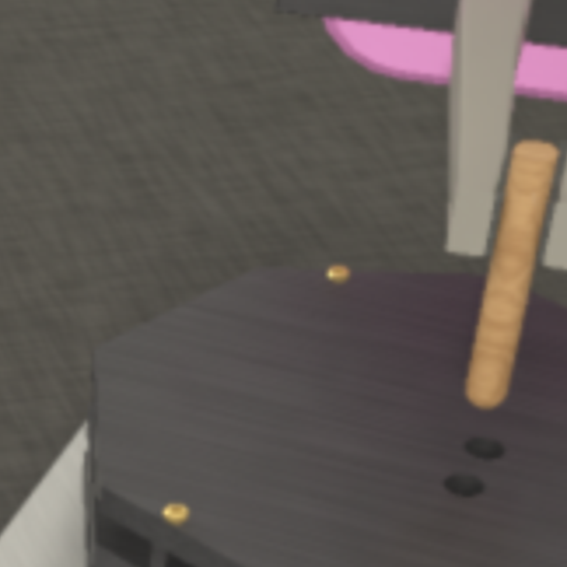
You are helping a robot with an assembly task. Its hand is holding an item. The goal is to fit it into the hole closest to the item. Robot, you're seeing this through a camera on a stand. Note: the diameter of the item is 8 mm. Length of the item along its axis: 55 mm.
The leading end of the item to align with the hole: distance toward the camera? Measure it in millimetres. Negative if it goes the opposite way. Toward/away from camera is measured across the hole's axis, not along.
-2.5

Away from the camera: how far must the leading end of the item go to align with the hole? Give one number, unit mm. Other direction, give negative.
+2.5

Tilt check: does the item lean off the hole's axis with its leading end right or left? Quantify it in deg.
0°

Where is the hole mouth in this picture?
(484, 448)

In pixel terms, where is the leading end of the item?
(483, 404)

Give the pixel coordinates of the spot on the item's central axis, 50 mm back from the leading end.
(531, 173)

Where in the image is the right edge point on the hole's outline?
(505, 451)

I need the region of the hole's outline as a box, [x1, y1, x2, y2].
[463, 437, 505, 459]

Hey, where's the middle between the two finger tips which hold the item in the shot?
(519, 229)

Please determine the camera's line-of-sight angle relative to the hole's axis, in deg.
59°

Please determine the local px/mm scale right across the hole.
5.1

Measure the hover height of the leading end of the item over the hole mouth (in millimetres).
11.4 mm

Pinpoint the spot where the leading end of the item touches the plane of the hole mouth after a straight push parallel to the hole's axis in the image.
(473, 453)
